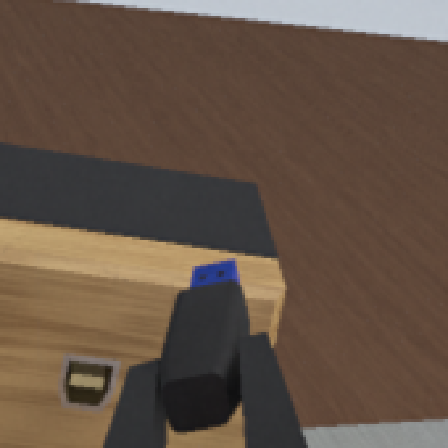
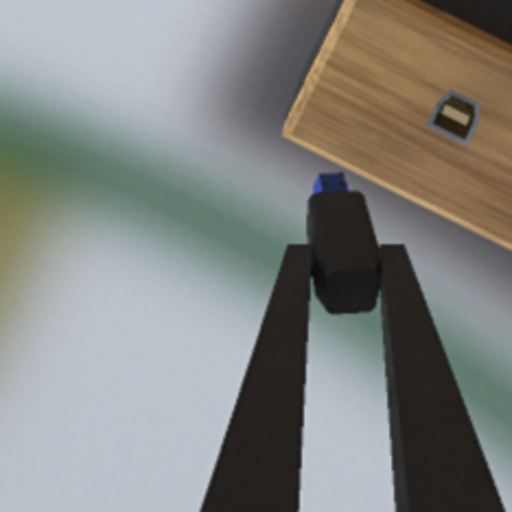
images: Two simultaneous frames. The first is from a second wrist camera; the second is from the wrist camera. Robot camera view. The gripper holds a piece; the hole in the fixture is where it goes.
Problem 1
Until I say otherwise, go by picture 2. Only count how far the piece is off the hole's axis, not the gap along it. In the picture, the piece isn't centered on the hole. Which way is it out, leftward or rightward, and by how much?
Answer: Leftward, 30 mm
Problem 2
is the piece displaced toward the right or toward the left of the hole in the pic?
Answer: toward the left
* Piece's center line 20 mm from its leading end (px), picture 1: (209, 334)
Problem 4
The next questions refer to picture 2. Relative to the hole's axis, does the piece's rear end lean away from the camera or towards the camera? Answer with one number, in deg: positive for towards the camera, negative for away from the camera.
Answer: -4
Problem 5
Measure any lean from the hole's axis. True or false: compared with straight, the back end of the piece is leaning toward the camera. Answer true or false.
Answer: false
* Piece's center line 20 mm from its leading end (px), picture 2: (339, 233)
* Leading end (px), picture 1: (218, 280)
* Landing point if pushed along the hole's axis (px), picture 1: (216, 267)
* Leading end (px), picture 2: (330, 188)
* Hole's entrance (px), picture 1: (87, 383)
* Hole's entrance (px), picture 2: (456, 116)
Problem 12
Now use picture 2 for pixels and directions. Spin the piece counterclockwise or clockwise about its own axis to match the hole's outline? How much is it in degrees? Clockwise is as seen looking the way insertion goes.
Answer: 24° clockwise
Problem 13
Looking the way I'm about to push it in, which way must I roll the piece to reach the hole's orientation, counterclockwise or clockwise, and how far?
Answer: Clockwise, 24°.
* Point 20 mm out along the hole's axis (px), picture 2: (463, 146)
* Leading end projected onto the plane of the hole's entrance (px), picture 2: (331, 178)
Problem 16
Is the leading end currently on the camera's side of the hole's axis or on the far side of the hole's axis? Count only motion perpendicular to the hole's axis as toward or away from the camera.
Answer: Far side
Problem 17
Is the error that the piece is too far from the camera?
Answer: Yes
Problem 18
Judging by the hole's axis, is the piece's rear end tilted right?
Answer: Yes
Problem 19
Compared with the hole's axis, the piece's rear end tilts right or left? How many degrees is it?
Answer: 9° right
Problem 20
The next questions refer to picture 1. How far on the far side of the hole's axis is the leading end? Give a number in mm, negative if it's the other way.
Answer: -20
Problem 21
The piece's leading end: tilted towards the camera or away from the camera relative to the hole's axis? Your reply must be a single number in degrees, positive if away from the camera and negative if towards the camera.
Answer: 2
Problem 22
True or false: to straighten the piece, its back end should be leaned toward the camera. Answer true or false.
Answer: false
